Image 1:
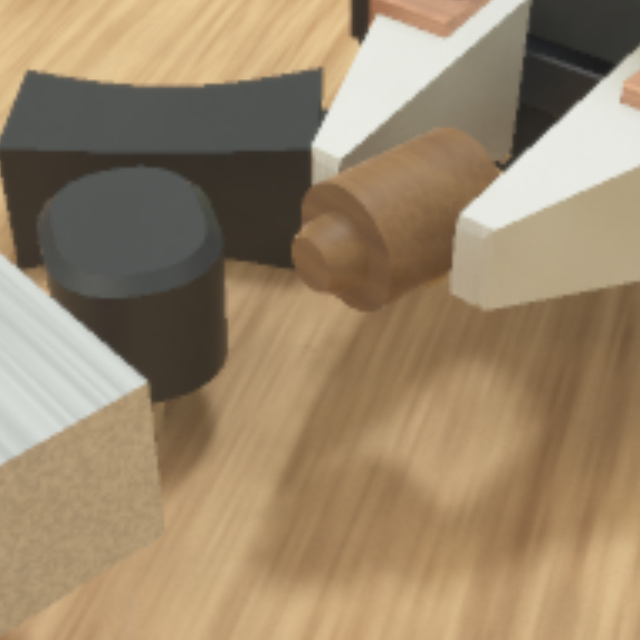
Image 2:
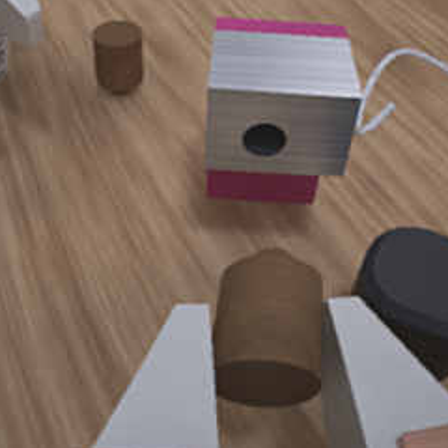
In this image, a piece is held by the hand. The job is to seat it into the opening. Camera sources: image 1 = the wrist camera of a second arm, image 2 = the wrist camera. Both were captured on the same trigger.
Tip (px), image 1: (310, 265)
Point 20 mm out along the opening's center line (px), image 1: (202, 346)
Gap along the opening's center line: 42.5 mm
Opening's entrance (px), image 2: (264, 140)
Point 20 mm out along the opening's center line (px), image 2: (264, 193)
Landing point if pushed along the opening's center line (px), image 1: (81, 391)
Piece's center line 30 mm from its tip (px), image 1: (456, 192)
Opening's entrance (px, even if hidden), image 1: (90, 409)
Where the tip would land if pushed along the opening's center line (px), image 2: (271, 134)
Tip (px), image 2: (273, 260)

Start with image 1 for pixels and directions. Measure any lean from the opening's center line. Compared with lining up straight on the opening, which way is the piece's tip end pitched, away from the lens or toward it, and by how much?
Away from the lens, 2°

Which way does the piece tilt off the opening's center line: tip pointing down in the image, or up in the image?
Up

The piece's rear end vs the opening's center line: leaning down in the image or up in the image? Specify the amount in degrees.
Down, 2°

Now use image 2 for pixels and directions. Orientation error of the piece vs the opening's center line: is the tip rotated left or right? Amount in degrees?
Right, 3°

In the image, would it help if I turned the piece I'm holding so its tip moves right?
No
